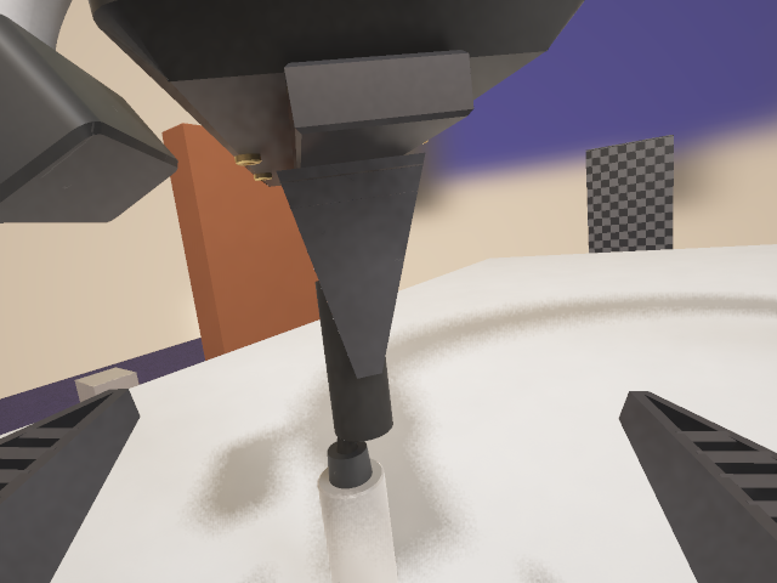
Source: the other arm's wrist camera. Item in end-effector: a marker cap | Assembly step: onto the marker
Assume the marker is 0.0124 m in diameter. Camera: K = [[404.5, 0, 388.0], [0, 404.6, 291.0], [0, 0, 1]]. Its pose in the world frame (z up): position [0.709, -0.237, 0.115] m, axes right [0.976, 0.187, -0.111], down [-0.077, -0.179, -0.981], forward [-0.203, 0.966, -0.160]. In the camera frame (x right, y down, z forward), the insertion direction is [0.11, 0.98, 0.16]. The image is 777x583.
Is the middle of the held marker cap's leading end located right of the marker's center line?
Yes
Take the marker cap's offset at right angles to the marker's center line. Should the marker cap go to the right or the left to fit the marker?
It should go to the left.
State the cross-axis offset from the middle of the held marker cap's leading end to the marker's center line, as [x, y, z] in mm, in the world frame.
[-5.6, -0.3, 0.0]
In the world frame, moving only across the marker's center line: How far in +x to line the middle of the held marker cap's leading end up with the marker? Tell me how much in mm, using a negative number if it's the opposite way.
-5.6
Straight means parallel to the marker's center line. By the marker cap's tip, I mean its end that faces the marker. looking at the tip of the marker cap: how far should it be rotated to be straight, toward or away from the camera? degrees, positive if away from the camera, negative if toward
+2°
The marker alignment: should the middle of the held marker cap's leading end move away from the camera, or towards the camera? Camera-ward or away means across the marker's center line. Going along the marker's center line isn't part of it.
Away
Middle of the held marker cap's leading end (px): (364, 427)
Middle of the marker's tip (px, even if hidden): (344, 429)
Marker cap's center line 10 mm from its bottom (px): (359, 392)
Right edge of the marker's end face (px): (351, 428)
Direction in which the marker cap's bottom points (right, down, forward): [0.11, 0.99, 0.12]
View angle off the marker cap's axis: 65°
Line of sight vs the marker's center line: 63°
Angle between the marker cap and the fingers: 5°
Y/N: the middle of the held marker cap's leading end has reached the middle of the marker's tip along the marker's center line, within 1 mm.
Yes
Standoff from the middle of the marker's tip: 0.5 mm
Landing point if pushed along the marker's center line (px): (364, 429)
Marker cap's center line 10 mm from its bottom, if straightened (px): (359, 393)
